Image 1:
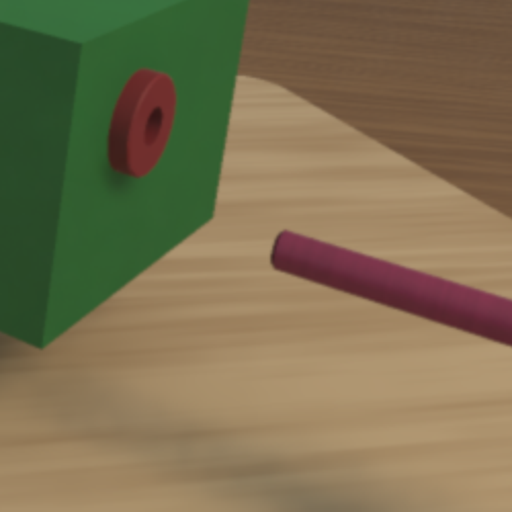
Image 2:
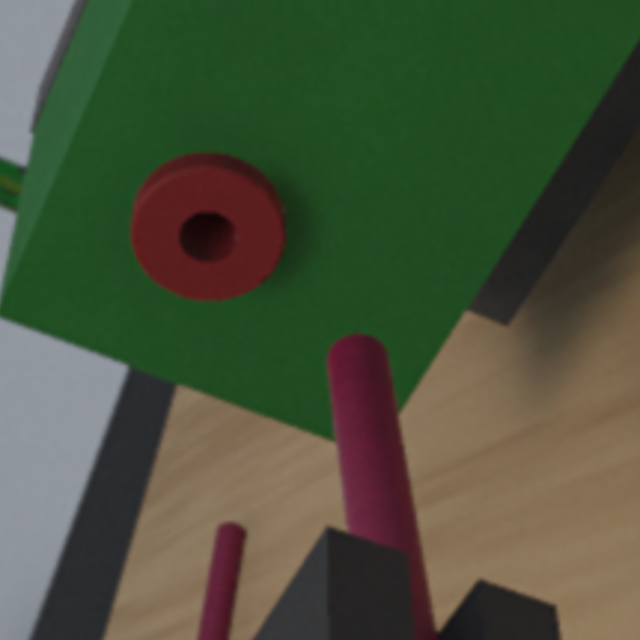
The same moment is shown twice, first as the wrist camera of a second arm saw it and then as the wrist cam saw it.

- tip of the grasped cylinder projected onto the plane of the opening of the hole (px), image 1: [152, 206]
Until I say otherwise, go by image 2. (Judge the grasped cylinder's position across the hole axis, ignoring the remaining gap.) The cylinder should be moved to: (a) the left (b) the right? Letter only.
a
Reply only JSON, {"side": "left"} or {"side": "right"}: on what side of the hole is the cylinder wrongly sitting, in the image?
{"side": "right"}
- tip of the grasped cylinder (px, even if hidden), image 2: [357, 357]
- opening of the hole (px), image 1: [153, 126]
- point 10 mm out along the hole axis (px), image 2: [206, 279]
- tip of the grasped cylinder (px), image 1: [275, 248]
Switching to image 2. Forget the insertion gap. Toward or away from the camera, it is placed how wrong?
Too far away from the camera
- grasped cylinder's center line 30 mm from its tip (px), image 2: [379, 506]
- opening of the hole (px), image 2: [208, 237]
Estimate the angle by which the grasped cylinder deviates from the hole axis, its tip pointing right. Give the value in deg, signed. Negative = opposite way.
-1.7
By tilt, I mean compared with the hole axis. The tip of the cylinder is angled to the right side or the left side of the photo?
It is angled to the left side.
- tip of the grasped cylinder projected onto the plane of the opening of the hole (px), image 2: [348, 255]
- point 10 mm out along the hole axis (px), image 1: [207, 142]
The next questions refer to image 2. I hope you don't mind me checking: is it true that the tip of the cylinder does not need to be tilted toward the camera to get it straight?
No
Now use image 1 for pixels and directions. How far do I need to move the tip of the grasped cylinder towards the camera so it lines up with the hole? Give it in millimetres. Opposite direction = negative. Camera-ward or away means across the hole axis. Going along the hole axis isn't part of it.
+11.4
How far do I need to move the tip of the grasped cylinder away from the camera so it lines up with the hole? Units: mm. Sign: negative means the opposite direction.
-11.4
